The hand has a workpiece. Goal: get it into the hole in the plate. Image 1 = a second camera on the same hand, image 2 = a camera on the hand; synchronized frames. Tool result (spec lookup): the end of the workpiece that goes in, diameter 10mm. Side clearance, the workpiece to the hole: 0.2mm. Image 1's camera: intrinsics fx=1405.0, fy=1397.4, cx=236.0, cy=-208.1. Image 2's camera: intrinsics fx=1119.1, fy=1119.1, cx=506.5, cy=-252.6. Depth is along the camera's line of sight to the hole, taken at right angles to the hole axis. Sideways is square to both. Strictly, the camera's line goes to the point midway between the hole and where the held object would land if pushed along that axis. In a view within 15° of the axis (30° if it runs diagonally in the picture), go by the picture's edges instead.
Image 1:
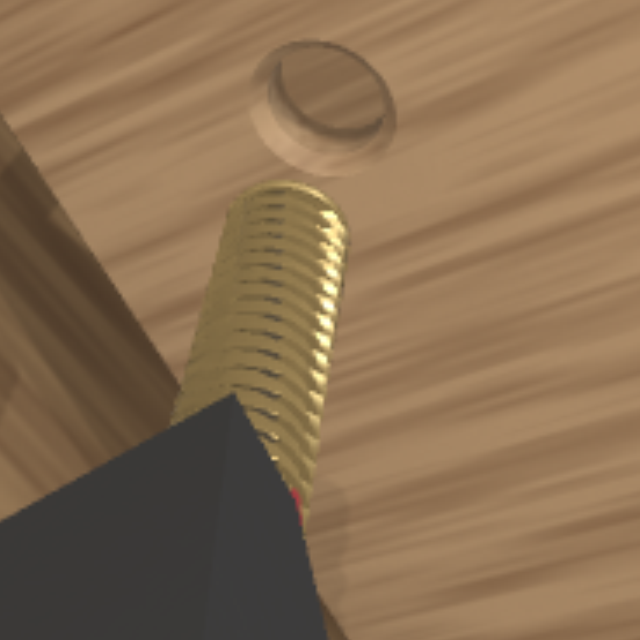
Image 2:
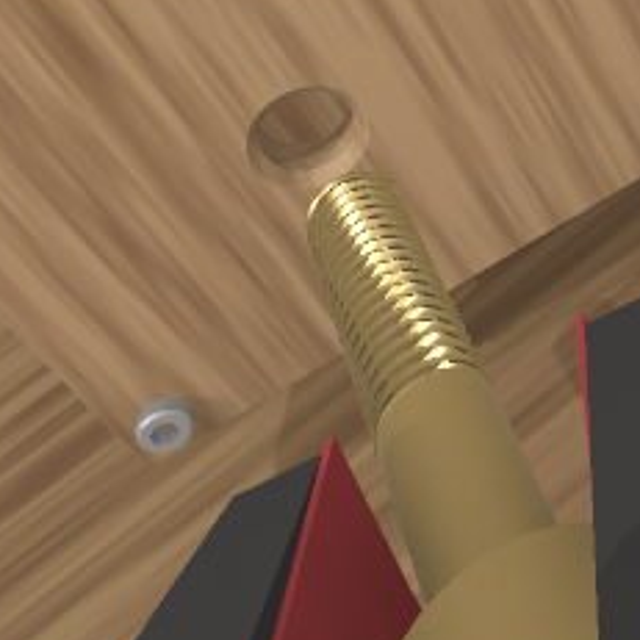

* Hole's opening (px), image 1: [321, 109]
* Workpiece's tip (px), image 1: [288, 227]
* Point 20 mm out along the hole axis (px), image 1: [251, 244]
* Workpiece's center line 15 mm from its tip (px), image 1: [257, 372]
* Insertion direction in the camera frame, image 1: [0.31, -0.29, 0.90]
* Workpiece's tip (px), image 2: [353, 214]
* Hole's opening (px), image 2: [308, 138]
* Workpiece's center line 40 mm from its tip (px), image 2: [493, 565]
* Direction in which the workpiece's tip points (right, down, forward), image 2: [-0.36, -0.20, 0.91]
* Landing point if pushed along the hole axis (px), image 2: [337, 130]
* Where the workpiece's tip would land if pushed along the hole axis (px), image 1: [330, 141]

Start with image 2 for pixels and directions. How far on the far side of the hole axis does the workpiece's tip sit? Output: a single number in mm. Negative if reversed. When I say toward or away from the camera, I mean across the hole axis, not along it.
-0.2

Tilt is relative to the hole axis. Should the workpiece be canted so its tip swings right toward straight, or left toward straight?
Right

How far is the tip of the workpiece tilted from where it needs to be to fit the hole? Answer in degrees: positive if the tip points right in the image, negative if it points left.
-7°

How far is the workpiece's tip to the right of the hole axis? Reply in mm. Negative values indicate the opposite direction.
3.2

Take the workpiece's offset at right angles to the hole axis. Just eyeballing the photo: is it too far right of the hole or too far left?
It's too far right.

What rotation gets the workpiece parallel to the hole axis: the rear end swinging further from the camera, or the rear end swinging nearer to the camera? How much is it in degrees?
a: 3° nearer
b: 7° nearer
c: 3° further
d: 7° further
d
